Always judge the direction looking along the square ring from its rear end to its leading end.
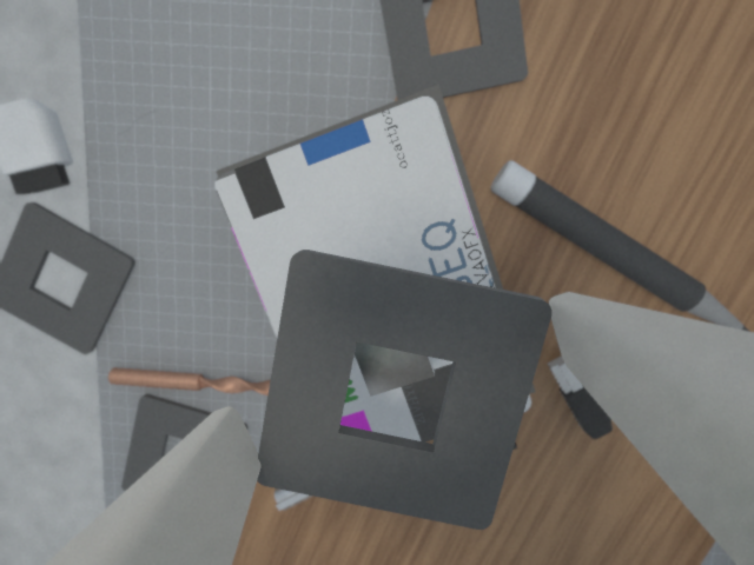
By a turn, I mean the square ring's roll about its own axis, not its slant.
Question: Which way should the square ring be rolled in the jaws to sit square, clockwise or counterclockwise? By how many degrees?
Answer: 31 degrees counterclockwise
